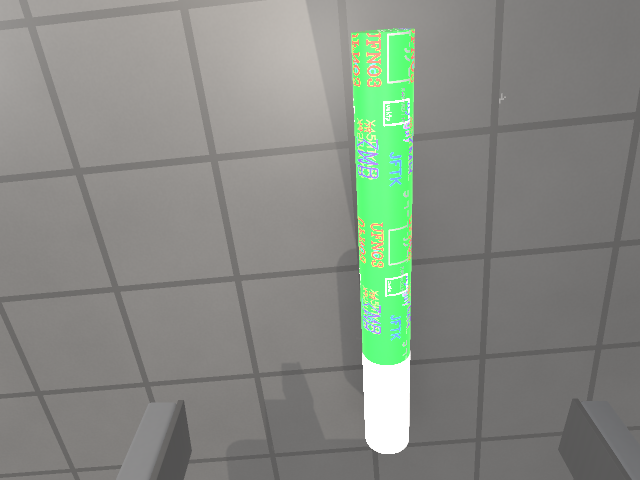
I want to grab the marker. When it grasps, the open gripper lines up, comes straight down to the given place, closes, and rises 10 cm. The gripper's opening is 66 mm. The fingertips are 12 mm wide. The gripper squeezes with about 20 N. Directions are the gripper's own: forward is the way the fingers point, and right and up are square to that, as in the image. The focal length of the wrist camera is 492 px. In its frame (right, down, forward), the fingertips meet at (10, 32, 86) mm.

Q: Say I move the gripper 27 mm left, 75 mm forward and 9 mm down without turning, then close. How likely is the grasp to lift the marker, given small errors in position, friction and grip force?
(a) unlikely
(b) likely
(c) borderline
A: a

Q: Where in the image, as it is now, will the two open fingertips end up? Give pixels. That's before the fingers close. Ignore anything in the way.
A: (164, 266) and (369, 266)

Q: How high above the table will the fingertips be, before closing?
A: 4 mm
